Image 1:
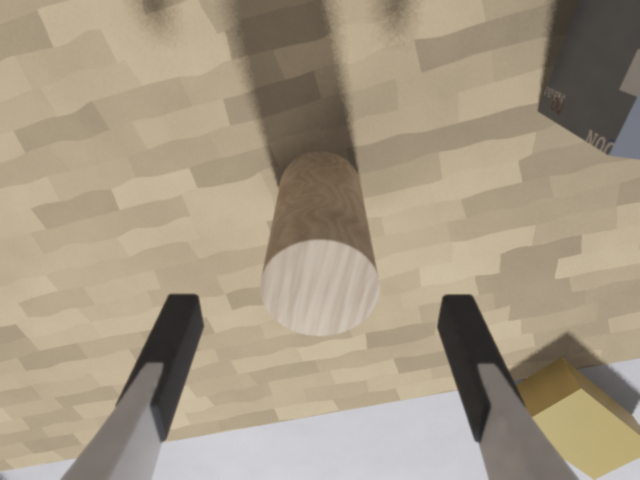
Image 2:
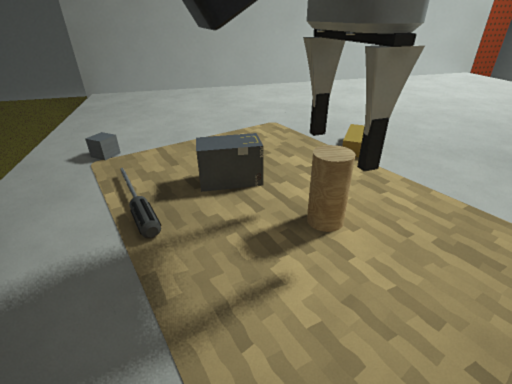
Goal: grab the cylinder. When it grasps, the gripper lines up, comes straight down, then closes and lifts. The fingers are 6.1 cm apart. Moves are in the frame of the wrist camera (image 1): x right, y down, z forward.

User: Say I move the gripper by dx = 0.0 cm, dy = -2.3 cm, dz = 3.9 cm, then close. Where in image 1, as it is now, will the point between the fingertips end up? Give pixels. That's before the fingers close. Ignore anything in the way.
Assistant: (320, 225)

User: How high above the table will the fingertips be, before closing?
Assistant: 2.0 cm

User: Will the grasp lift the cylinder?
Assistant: Yes

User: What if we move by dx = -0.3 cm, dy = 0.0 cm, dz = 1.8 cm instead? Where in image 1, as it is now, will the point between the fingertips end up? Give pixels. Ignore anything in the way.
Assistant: (310, 301)

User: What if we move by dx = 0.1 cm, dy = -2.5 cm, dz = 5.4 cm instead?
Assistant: (324, 222)

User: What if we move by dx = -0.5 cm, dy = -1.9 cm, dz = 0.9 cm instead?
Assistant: (302, 239)

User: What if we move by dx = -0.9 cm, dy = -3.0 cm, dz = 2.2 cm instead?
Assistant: (289, 203)

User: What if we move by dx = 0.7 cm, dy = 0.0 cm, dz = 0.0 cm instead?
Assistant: (348, 311)

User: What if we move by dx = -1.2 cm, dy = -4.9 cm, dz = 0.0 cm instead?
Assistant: (273, 121)

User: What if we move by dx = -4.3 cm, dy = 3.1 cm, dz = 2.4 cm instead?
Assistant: (182, 398)
